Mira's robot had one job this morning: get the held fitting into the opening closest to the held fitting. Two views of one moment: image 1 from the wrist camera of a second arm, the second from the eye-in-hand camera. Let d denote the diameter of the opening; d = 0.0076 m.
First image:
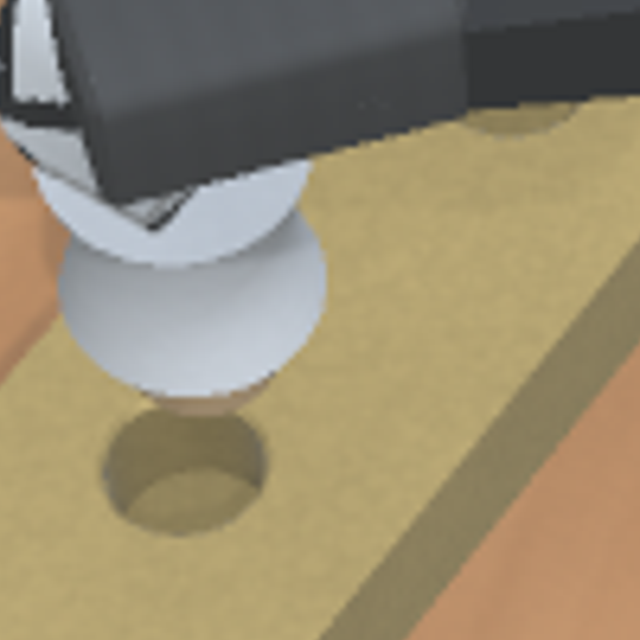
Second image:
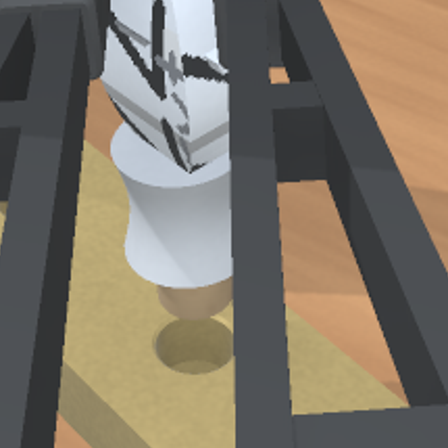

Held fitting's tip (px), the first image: (203, 354)
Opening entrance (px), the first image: (183, 463)
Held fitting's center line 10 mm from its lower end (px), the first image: (186, 238)
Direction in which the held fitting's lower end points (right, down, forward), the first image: [-0.08, 0.44, 0.89]
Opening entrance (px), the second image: (195, 341)
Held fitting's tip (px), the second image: (196, 293)
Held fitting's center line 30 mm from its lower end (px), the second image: (166, 16)
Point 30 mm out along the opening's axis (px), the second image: (195, 81)
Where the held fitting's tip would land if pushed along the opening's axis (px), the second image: (196, 356)
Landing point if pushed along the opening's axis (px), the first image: (221, 450)

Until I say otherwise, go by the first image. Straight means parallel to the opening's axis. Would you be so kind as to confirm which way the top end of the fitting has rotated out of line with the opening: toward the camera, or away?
Toward

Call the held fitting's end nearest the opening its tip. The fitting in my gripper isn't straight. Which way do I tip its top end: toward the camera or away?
Away from the camera.
